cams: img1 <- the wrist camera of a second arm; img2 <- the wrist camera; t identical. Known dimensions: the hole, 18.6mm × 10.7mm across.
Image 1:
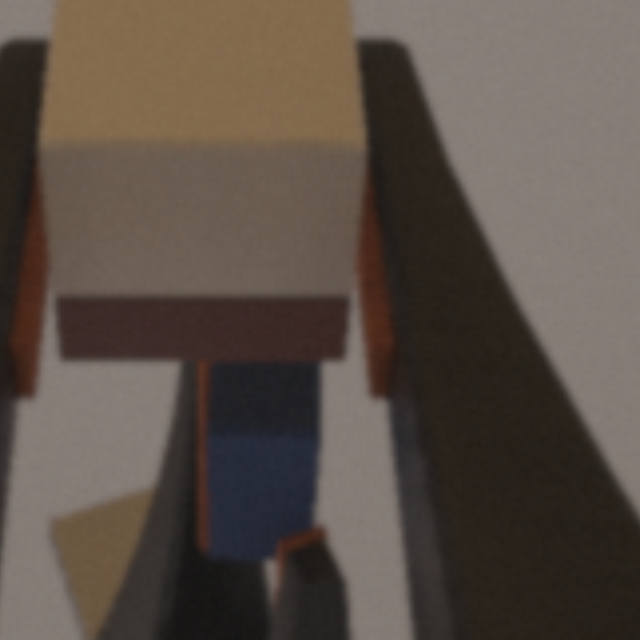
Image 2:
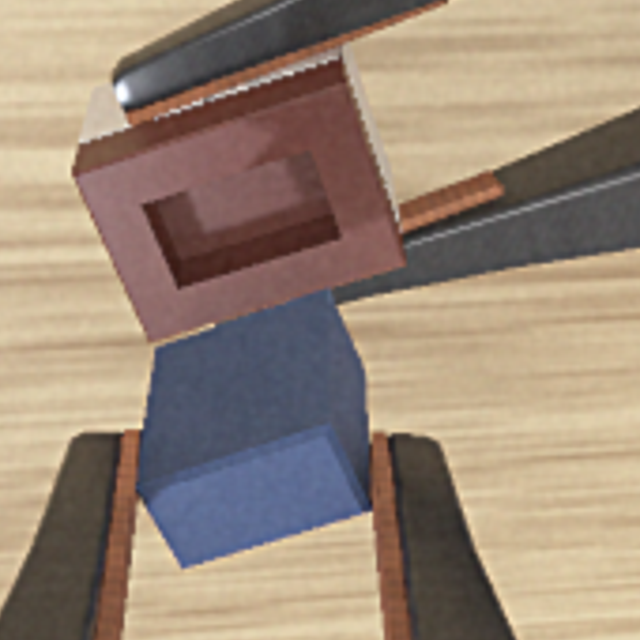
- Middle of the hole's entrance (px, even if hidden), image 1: [202, 215]
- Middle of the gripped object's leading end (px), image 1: [267, 345]
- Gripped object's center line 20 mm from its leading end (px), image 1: [263, 463]
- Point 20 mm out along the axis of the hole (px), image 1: [202, 361]
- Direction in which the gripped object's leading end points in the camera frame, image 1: [-0.01, -0.73, -0.68]
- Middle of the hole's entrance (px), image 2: [242, 221]
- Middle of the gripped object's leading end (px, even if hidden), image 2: [261, 354]
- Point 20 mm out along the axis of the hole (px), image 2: [239, 318]
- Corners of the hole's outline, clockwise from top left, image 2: [140, 204], [310, 149], [342, 238], [177, 289]
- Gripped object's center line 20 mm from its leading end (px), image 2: [254, 480]
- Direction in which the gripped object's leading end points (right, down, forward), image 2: [0.03, -0.57, 0.82]
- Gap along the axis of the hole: 17.5 mm
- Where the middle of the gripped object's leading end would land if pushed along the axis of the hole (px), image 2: [261, 268]
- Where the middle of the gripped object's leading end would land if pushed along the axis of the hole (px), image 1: [273, 216]
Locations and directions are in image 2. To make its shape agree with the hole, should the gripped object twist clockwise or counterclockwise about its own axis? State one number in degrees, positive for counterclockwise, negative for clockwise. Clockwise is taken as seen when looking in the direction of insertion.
-3.5
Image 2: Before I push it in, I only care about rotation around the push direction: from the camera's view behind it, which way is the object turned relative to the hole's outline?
Counterclockwise
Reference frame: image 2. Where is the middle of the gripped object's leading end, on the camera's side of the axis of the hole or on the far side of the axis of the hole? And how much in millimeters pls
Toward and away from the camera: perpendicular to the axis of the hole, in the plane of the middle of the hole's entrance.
Far side, 5.5 mm
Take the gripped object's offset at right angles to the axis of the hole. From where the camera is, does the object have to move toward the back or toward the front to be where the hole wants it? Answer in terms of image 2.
front
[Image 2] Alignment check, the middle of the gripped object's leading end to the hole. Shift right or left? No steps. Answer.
Left
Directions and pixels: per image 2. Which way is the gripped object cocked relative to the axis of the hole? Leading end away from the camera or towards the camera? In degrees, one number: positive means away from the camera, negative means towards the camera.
-1.1
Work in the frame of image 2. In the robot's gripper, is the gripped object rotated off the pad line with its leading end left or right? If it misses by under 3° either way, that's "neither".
neither
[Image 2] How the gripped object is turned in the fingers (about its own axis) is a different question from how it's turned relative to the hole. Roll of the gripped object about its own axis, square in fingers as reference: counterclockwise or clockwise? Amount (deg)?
Counterclockwise, 23.6°
